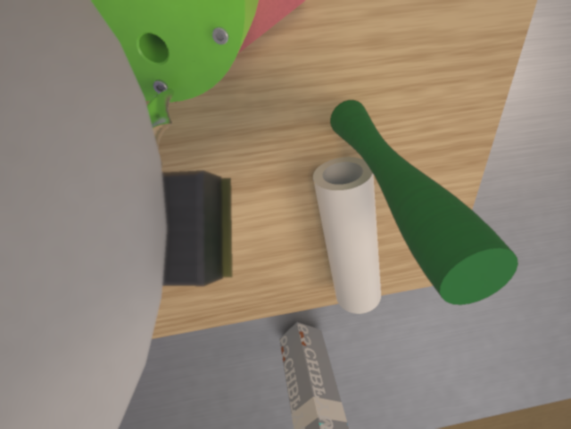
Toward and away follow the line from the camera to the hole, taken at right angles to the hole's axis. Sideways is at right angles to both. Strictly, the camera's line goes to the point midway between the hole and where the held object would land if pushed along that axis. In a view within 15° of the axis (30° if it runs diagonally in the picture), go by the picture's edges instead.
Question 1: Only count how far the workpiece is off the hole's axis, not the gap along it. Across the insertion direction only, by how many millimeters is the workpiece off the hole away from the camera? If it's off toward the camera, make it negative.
+11 mm
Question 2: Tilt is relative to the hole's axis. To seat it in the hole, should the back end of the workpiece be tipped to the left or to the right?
left
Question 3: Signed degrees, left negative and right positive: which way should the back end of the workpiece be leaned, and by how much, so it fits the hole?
-7°
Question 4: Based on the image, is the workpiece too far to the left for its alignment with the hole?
No
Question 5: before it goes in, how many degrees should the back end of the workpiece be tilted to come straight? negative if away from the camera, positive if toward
-11°
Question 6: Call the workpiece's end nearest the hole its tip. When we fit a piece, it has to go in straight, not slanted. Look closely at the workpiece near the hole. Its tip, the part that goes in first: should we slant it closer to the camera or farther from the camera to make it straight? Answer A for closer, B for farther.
A
